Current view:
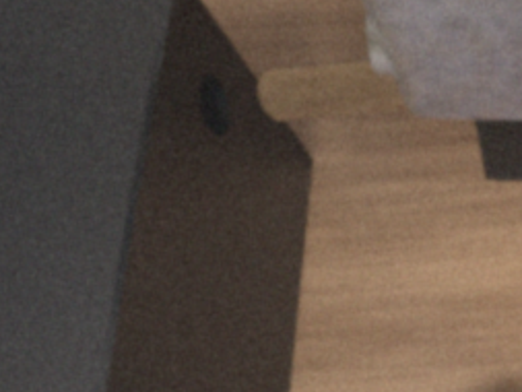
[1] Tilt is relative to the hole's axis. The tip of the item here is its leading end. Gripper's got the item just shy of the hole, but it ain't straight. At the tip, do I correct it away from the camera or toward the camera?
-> Toward
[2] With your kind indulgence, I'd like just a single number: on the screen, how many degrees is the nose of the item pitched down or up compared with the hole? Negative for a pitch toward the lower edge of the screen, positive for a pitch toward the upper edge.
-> -6°
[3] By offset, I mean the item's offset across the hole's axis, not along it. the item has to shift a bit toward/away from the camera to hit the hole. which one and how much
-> toward, 1 mm
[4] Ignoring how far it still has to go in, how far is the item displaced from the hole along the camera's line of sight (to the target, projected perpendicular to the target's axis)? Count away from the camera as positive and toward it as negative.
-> +1 mm
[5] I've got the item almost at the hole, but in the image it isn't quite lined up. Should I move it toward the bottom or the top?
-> bottom
